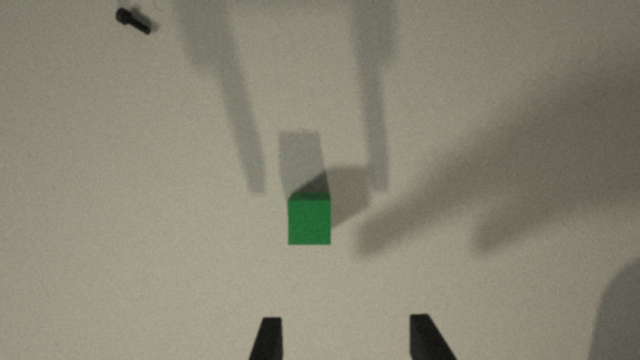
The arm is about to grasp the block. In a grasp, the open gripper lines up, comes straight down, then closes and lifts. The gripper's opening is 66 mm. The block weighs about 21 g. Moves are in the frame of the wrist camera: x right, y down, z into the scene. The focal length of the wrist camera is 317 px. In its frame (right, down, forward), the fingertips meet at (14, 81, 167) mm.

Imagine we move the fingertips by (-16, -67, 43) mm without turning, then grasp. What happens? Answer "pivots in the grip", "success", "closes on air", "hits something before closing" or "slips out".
success
